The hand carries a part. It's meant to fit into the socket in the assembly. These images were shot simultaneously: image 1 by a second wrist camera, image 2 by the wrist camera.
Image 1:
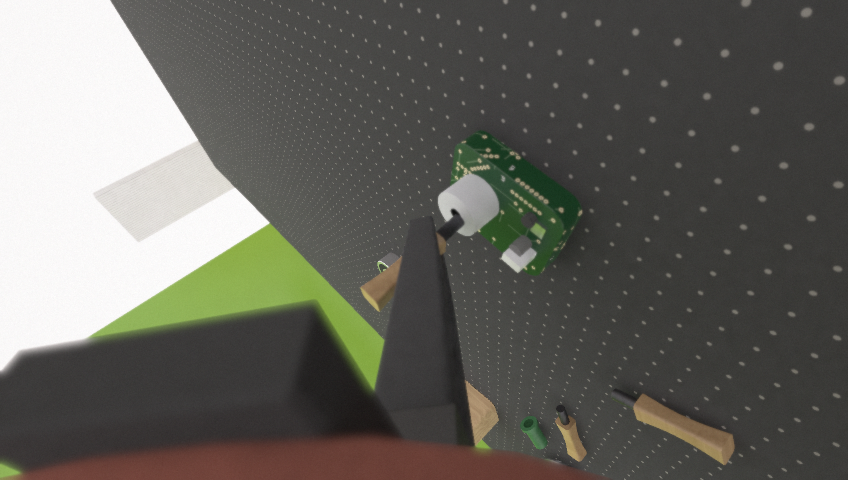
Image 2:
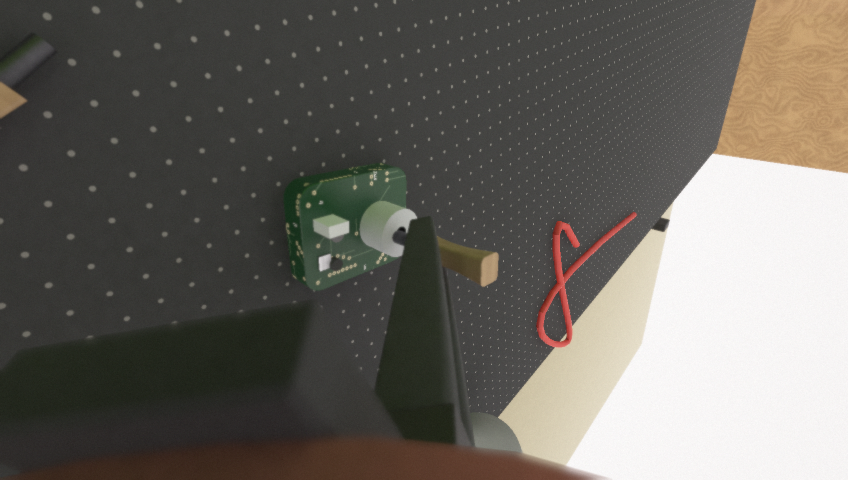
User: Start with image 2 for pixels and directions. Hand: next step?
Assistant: Tilt the part's tail end 2° toward the bottom of the picture and 4° to the far side, pivoting on its tip. Move the part 1.5 mm toward the top of the picture and 1.8 mm to the far side. Then slide it straight in.
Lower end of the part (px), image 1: (459, 219)
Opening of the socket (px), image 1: (455, 214)
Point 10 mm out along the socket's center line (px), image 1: (433, 232)
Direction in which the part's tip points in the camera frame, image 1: [0.71, -0.62, 0.34]
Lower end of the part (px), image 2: (397, 236)
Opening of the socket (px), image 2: (400, 233)
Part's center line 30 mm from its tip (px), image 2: (467, 261)
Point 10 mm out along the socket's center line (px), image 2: (422, 242)
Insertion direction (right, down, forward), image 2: [-0.73, -0.29, 0.62]
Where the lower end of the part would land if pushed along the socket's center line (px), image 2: (395, 236)
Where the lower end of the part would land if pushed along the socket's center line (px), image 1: (461, 218)

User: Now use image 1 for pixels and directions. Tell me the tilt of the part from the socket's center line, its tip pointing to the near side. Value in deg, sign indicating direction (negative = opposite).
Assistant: 3

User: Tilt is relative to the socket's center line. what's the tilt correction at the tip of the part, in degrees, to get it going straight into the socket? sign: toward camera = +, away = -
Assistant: -3°
